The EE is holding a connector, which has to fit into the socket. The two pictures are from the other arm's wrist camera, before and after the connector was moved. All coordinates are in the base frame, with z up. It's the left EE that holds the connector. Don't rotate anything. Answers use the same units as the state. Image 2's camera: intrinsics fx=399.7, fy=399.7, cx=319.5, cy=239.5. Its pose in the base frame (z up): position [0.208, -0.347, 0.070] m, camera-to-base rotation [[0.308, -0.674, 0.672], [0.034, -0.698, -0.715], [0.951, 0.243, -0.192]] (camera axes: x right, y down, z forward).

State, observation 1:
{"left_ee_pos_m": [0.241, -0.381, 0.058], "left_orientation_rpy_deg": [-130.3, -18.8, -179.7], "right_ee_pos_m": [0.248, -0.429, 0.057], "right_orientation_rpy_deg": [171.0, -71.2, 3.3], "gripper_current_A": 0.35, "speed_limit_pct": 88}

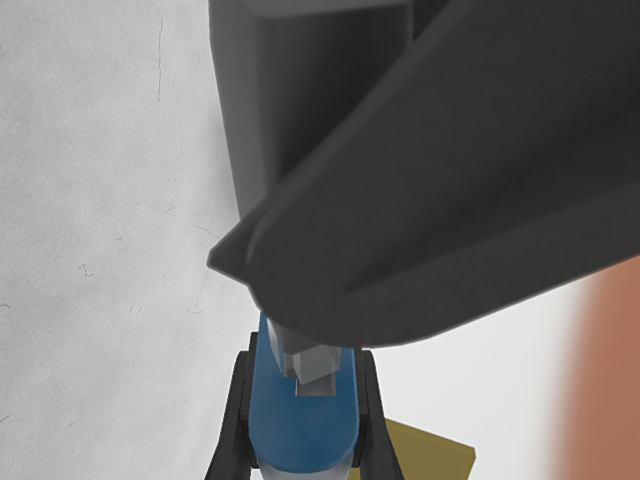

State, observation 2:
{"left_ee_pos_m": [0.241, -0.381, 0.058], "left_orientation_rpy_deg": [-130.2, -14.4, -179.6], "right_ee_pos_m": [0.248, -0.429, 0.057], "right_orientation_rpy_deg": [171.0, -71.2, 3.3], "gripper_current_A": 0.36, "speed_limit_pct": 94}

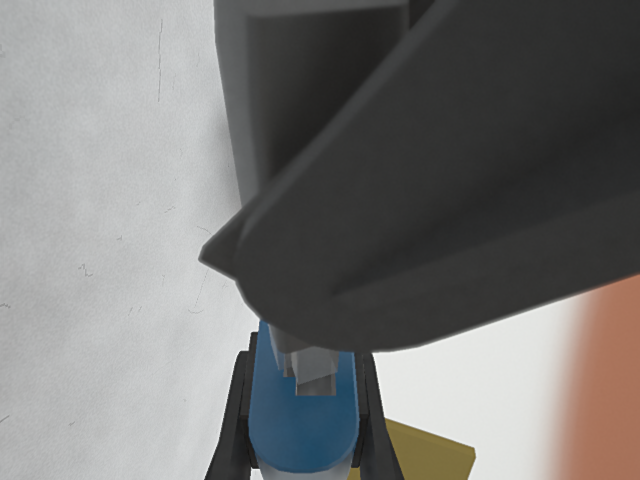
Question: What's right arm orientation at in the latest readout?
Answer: [171.0, -71.2, 3.3]

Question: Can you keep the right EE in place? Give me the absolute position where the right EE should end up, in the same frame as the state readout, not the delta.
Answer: [0.248, -0.429, 0.057]
